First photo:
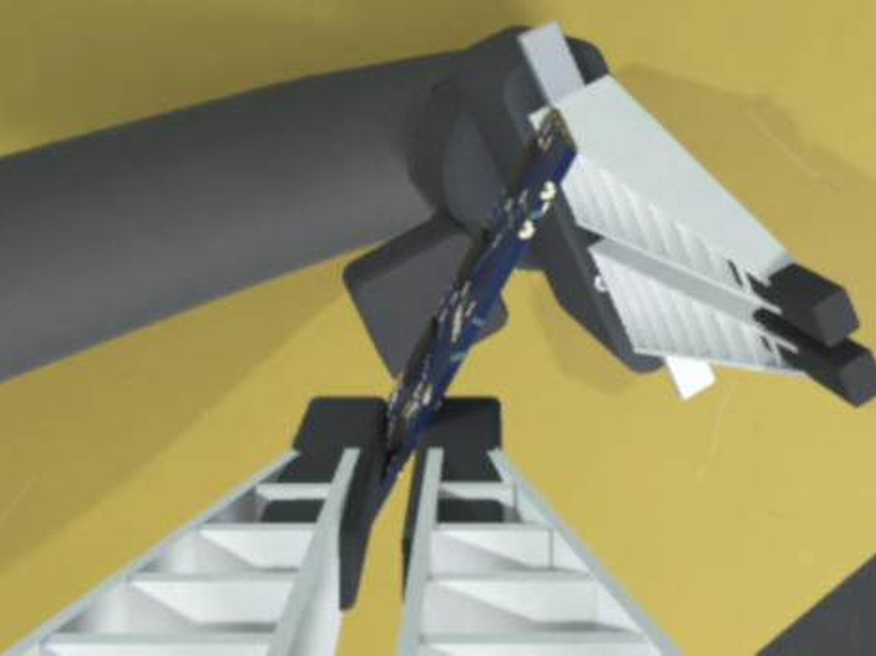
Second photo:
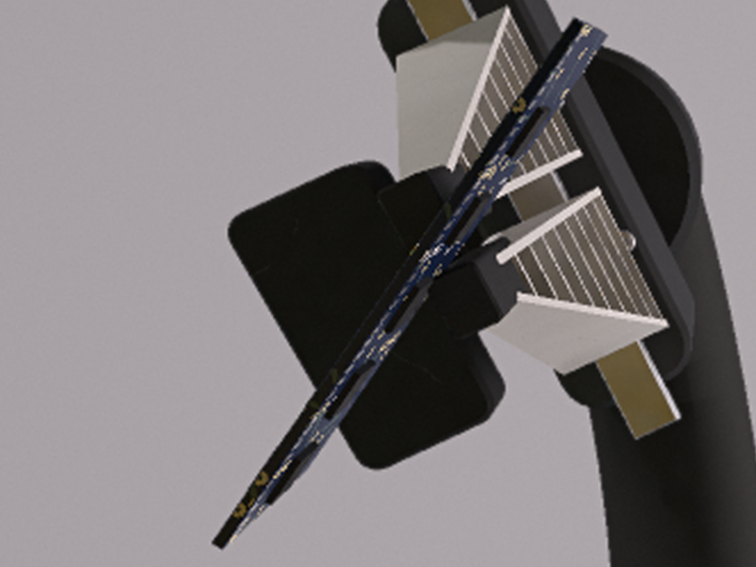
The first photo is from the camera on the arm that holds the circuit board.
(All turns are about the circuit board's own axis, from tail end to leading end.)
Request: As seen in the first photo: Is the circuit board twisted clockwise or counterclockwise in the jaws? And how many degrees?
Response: Clockwise, 29°

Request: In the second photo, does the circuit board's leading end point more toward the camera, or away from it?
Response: Toward

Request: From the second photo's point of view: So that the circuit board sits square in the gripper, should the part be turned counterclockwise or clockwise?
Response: Clockwise

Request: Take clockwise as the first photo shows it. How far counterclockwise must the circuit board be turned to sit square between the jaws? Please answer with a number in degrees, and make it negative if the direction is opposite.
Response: 29
